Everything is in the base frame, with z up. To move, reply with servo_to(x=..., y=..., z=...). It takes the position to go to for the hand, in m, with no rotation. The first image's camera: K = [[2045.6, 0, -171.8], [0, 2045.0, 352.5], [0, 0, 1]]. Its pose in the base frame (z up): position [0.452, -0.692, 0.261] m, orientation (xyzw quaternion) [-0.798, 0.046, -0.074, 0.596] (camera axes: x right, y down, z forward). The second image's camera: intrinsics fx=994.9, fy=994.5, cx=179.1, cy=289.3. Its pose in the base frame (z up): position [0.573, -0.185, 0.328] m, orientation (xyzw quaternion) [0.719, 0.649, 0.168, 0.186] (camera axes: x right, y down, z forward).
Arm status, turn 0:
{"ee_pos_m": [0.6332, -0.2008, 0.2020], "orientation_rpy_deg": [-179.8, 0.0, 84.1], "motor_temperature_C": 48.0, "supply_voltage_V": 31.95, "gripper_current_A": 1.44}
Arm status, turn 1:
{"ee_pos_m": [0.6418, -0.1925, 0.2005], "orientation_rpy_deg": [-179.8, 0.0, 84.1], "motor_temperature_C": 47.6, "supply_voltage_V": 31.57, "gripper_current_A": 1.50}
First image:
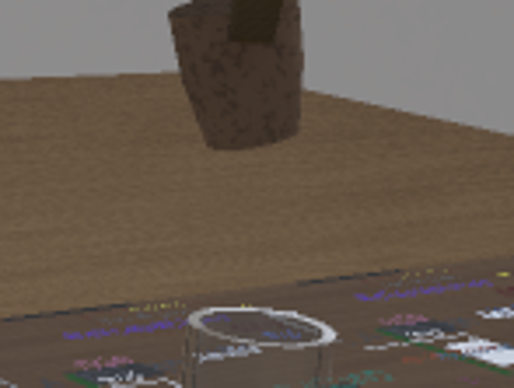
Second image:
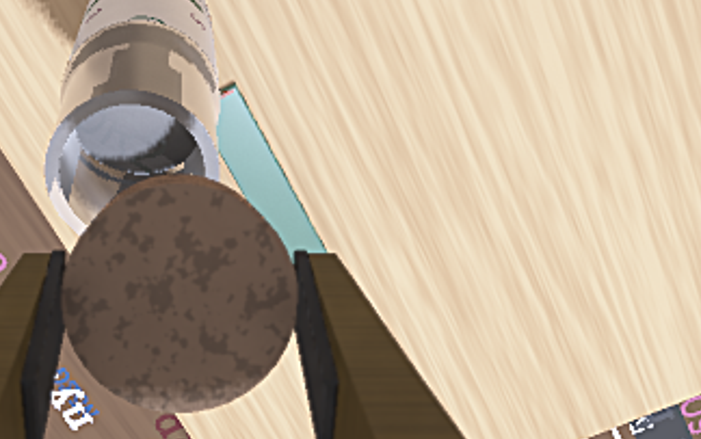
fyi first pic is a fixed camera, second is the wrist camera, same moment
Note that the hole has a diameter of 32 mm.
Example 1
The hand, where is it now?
[0.6418, -0.1925, 0.2005]
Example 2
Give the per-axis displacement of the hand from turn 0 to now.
[0.0086, 0.0083, -0.0015]
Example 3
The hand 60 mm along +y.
servo_to(x=0.6418, y=-0.1325, z=0.2005)
